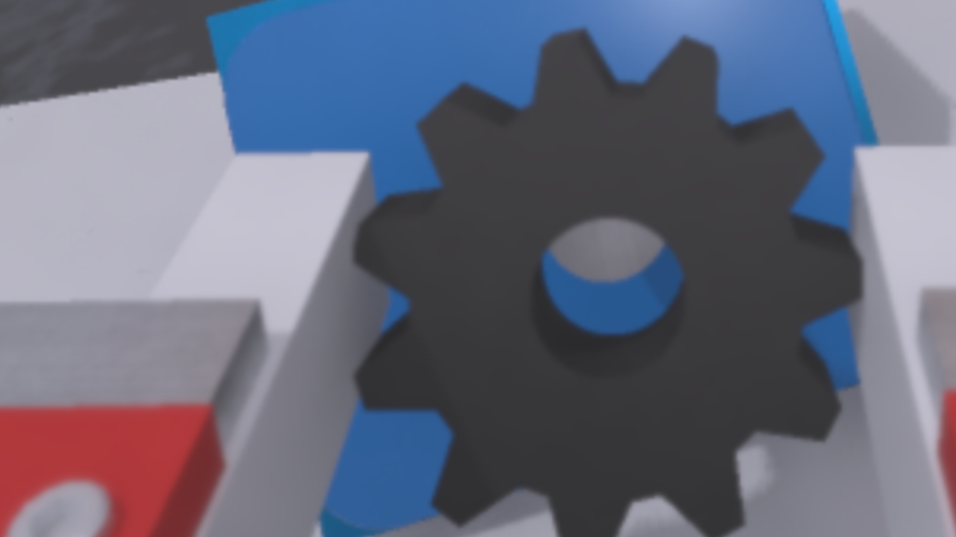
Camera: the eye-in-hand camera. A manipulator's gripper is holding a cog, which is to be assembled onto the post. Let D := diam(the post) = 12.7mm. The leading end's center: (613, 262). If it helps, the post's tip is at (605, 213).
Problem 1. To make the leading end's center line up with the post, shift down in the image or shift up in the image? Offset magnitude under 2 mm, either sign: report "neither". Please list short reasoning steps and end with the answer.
Leading end at (613, 262), post at (605, 213)
Gap along the axis ≈ 4.0 mm
Pushed straight on, it lands at (616, 250)
Its miss has a component of 36.9 px down in the image
Scale that way ≈ 10.67 px/mm
Offset = 36.9 / 10.67 = 3.5 mm
=> Up
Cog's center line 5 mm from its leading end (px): (611, 280)
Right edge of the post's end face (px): (671, 213)
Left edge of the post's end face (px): (540, 214)
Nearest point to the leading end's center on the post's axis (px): (602, 223)
